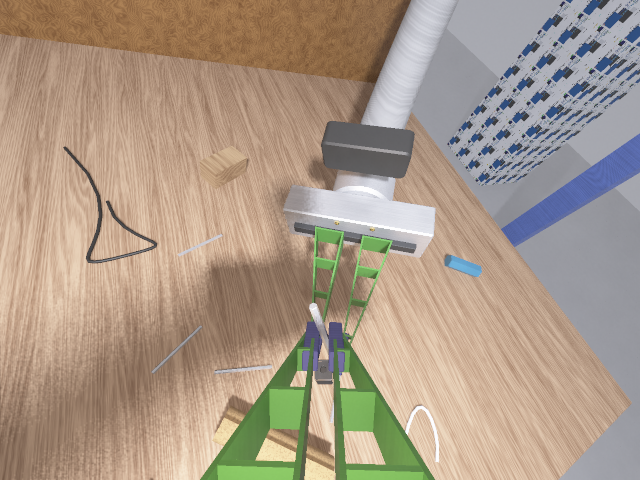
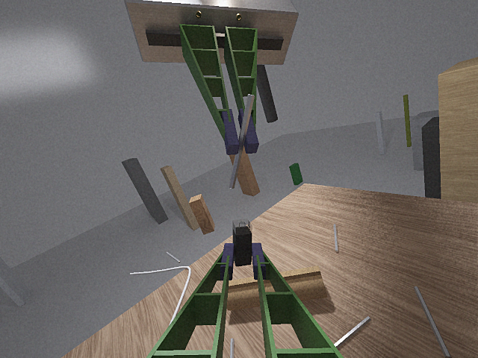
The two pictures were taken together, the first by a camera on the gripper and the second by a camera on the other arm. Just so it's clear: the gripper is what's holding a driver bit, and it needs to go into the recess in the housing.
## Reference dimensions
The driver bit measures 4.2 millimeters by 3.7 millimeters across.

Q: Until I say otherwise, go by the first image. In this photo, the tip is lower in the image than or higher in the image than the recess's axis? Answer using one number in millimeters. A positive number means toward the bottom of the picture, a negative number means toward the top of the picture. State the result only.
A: -1.0
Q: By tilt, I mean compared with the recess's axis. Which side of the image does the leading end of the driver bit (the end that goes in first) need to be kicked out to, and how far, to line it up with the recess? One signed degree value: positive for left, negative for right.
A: 8°
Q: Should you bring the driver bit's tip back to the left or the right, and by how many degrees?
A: The left, 8°
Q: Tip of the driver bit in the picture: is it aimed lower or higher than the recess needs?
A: lower
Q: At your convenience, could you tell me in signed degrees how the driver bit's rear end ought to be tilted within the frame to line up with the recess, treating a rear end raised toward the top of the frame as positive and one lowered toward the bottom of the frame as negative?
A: -14°
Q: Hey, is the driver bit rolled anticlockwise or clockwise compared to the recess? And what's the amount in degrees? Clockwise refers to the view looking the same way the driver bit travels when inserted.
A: Hard to tell from this view: somewhere between 32 degrees clockwise and 9 degrees anticlockwise. A closer look or another angle would help.
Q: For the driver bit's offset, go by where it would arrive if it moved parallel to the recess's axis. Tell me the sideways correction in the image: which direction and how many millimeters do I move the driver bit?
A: Left, 8.5 mm
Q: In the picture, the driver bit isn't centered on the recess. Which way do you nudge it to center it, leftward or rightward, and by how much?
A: Leftward, 8.5 mm
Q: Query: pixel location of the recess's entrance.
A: (323, 369)
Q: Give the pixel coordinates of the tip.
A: (334, 360)
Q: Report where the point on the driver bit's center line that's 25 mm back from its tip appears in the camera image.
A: (326, 342)
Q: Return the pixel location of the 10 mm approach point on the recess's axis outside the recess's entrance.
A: (322, 367)
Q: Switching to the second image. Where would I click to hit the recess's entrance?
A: (242, 222)
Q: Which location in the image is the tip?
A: (231, 187)
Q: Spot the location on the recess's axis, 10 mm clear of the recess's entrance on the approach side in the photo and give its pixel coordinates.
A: (242, 210)
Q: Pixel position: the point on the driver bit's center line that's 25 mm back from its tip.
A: (238, 154)
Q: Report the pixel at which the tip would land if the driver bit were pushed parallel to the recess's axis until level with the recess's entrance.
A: (231, 224)
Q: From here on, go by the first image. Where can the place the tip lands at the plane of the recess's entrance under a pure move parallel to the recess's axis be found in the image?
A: (334, 367)
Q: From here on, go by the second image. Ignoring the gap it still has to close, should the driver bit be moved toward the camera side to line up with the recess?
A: No
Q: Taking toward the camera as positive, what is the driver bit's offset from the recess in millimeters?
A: 2.8 mm
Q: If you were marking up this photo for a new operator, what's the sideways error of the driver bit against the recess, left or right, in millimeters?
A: Left, 8.0 mm
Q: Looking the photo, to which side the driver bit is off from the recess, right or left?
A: Left
